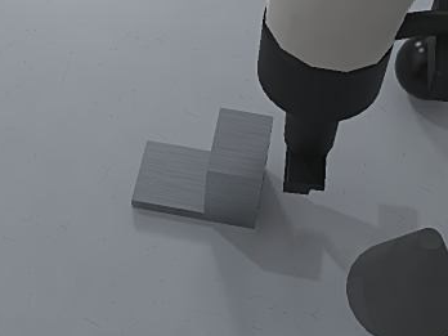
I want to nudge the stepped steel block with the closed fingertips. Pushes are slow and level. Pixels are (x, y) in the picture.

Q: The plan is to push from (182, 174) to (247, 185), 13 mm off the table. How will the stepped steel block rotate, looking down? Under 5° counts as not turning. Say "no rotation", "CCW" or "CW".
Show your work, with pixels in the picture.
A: In the picture, it goes mostly right.
The center of mass is at (226, 171). Projected to the push's height, it's at (225, 182).
The push's line passes through the center of mass.
Pushing right, through the center of mass, slides it with almost no turn.
Answer: no rotation
